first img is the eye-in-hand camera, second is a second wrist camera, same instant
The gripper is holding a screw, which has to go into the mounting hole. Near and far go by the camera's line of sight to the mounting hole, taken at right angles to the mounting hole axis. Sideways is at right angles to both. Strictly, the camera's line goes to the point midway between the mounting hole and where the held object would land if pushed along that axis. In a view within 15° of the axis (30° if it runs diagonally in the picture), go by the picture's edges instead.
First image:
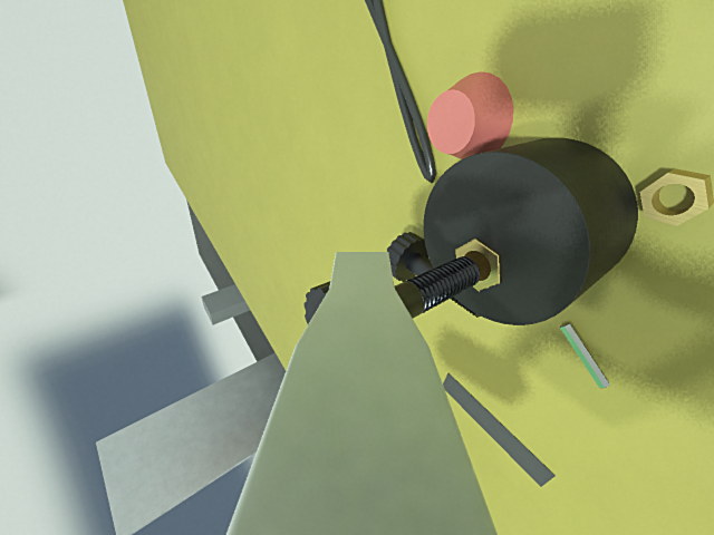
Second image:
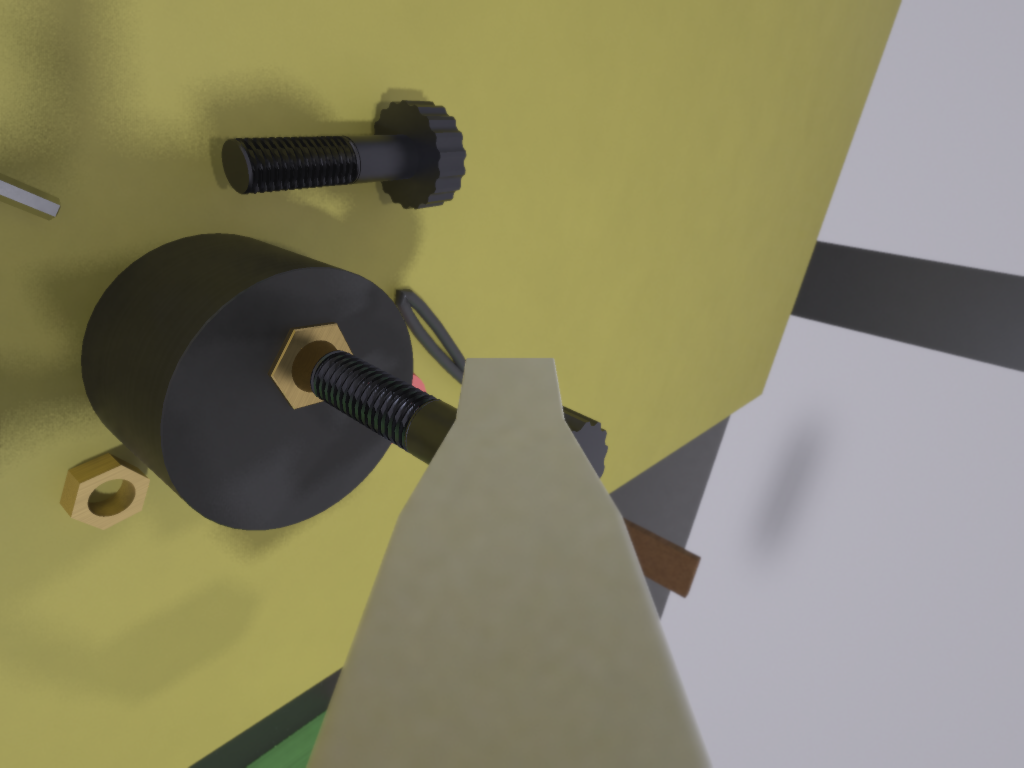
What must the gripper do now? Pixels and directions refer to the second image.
It's lined up and straight, so guide it straight in.
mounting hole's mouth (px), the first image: [476, 265]
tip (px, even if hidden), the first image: [466, 271]
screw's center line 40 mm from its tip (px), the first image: [409, 299]
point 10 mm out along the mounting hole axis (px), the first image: [463, 272]
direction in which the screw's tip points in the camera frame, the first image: [0.79, -0.29, 0.54]
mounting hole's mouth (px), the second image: [316, 366]
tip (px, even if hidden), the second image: [332, 374]
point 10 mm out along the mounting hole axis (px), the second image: [337, 377]
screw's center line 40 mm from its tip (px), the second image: [431, 429]
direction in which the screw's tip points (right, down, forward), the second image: [-0.79, -0.35, 0.50]
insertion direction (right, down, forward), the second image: [-0.79, -0.32, 0.52]
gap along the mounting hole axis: 7.7 mm
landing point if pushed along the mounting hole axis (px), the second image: [316, 366]
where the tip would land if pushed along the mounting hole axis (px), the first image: [476, 266]
